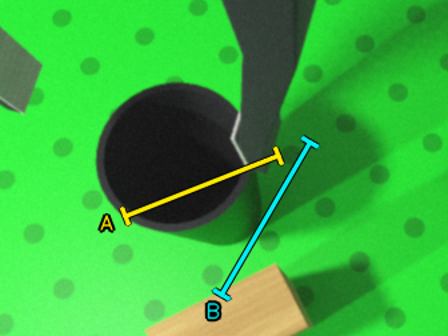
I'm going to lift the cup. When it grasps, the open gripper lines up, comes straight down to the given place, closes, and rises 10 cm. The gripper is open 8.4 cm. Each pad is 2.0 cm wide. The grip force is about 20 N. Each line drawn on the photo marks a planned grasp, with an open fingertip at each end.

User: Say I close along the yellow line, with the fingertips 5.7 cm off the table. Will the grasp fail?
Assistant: No.
